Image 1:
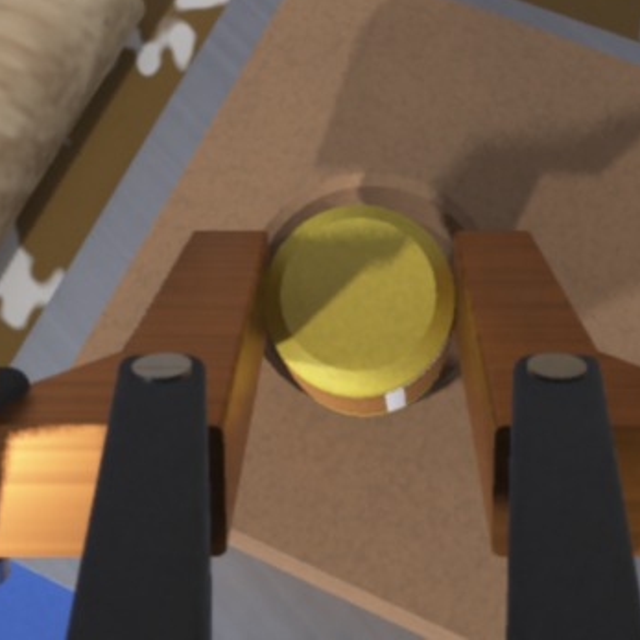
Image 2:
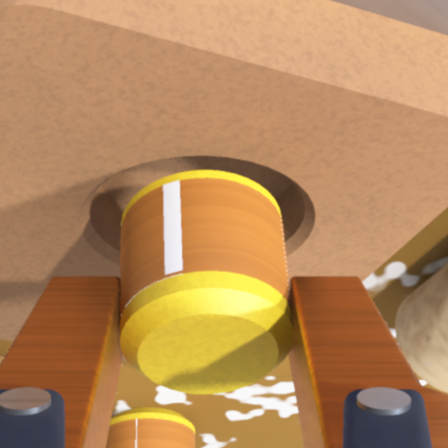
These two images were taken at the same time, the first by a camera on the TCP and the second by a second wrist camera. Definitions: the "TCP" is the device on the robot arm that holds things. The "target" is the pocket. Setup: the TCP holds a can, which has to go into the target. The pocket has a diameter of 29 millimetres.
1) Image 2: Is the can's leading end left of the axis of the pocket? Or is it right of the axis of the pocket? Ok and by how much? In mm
Right, 0.5 mm

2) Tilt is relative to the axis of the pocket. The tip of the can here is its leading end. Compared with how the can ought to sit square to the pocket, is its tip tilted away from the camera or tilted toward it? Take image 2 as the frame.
Away from the camera

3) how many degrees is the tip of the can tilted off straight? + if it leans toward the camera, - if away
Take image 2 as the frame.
-9°

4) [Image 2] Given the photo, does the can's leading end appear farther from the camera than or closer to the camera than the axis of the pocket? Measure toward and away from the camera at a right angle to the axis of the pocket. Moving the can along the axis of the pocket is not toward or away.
Closer

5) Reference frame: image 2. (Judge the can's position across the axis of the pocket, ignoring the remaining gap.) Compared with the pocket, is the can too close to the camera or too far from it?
Too close

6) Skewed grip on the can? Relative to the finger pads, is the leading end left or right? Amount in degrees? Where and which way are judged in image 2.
Left, 2°

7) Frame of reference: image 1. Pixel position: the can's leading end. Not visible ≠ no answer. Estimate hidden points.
(366, 331)

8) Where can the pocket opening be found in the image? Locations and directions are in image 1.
(370, 286)

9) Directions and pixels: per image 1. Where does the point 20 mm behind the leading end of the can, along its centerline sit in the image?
(358, 296)

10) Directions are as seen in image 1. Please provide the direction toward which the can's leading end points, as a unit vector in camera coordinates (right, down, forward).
[0.04, 0.35, 0.94]

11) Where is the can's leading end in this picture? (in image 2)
(200, 213)

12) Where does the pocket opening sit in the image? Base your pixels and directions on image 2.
(197, 222)

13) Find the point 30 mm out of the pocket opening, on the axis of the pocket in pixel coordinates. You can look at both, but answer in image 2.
(201, 436)

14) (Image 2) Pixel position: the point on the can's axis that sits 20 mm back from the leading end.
(207, 342)

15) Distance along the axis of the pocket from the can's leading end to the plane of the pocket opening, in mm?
2.9 mm

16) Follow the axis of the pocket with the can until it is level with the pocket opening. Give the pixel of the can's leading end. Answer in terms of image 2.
(200, 194)

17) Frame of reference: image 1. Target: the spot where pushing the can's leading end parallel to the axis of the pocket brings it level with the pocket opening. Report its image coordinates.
(367, 339)
